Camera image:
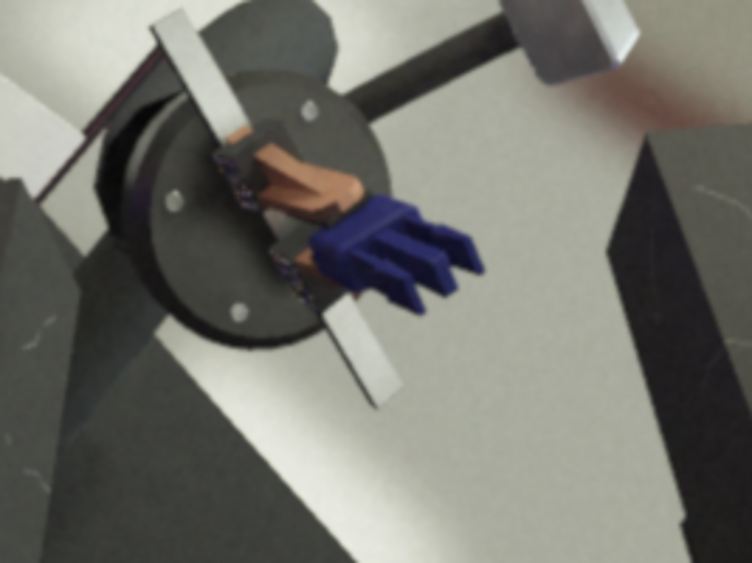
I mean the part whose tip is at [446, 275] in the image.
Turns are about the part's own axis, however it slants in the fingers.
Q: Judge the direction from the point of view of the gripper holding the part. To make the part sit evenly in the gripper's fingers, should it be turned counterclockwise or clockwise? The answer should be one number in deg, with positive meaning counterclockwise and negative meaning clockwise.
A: -5

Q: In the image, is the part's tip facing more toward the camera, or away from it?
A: Toward

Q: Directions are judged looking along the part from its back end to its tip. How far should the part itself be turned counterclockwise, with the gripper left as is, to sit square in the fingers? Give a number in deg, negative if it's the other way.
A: -5

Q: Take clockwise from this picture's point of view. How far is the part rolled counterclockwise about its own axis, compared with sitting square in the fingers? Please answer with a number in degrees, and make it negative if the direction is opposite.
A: -5
